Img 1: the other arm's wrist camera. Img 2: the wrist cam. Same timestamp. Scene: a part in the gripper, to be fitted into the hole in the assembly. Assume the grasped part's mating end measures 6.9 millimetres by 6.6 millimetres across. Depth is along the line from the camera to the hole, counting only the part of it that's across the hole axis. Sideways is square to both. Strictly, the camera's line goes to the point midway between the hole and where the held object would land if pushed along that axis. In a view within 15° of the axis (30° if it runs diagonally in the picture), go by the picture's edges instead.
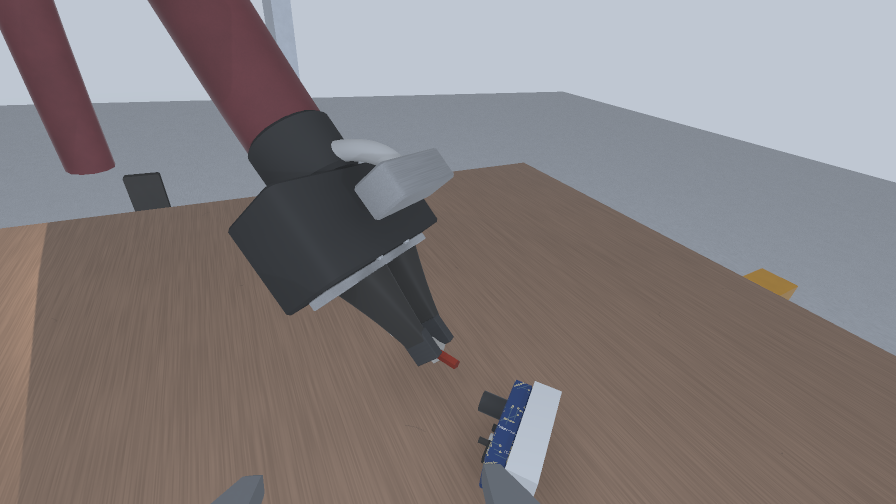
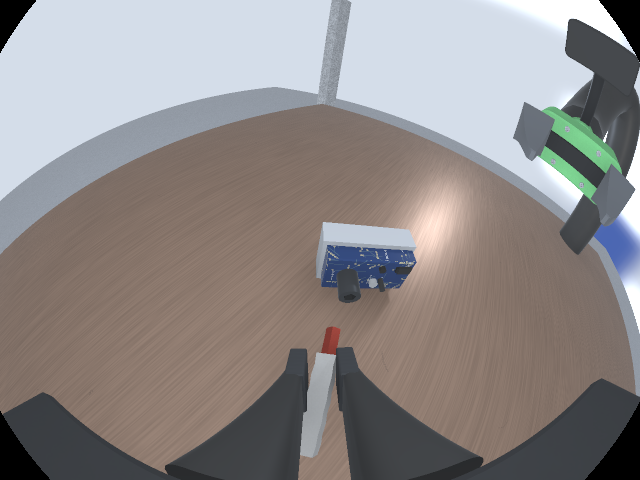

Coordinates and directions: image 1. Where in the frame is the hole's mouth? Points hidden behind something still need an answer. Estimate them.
(481, 400)
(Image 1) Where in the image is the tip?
(457, 364)
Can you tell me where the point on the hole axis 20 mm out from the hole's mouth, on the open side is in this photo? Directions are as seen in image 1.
(453, 388)
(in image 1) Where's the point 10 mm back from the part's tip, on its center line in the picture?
(445, 357)
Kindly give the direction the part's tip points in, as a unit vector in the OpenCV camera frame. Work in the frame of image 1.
[0.79, 0.36, -0.50]
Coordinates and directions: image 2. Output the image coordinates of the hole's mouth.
(349, 297)
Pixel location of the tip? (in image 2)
(333, 329)
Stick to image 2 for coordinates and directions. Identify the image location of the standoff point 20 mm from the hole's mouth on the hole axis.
(353, 328)
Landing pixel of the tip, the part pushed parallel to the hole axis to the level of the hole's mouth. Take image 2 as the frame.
(331, 288)
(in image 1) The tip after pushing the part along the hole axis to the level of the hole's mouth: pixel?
(489, 378)
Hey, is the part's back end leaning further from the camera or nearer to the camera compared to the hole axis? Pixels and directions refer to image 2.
nearer
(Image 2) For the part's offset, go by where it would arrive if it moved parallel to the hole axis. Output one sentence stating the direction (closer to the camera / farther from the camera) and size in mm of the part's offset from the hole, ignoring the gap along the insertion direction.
The part is 11.4 mm closer to the camera.
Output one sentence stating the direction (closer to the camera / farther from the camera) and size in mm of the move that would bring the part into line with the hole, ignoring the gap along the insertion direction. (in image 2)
Move it 11.4 mm farther from the camera.
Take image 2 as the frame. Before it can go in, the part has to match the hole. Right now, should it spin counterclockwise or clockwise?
clockwise
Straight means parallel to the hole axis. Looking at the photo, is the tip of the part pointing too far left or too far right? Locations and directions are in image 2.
It's pointing too far right.
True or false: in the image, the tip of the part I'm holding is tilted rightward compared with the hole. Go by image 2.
True
